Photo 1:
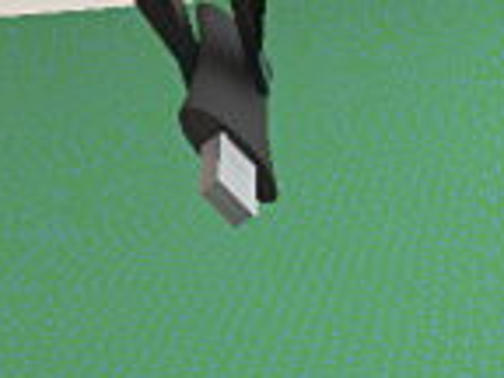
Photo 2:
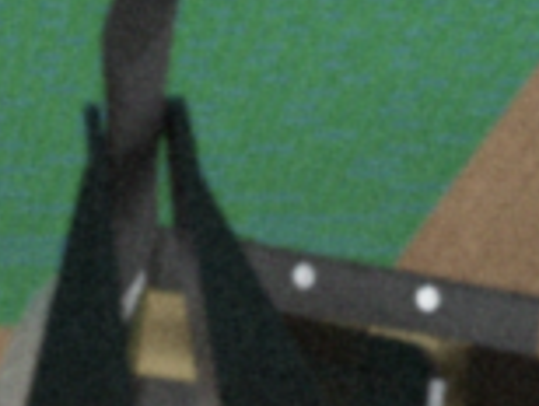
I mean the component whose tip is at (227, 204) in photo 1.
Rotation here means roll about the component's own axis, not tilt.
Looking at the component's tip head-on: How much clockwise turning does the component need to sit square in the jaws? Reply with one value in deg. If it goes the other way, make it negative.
25
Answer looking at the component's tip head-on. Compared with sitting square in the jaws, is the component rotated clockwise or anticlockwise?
Anticlockwise
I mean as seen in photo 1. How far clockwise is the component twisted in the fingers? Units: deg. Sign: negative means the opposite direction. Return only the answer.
-25
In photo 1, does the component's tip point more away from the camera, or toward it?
Toward
